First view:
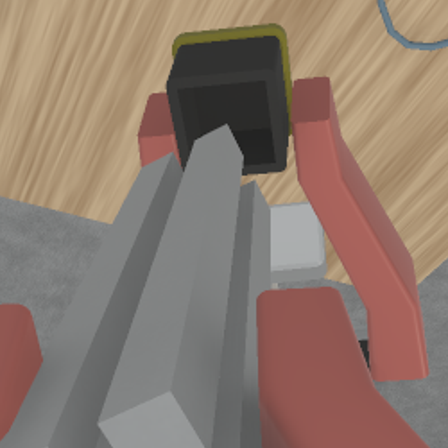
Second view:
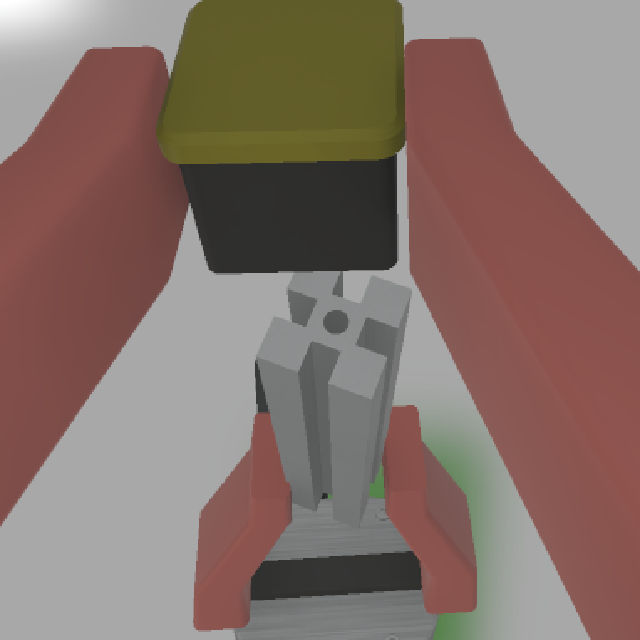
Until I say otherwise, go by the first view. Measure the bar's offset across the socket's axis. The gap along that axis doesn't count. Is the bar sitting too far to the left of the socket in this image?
Yes
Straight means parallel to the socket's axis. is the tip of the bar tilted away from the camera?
yes
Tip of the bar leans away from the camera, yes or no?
Yes
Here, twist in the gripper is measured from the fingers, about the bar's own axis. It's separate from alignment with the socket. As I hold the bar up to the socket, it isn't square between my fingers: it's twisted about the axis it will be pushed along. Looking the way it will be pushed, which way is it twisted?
Counterclockwise
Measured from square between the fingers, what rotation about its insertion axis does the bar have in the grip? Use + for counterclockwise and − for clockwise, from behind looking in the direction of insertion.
23°
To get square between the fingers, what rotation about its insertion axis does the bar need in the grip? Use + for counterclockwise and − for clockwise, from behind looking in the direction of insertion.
-23°
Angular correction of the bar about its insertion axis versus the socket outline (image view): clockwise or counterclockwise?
clockwise
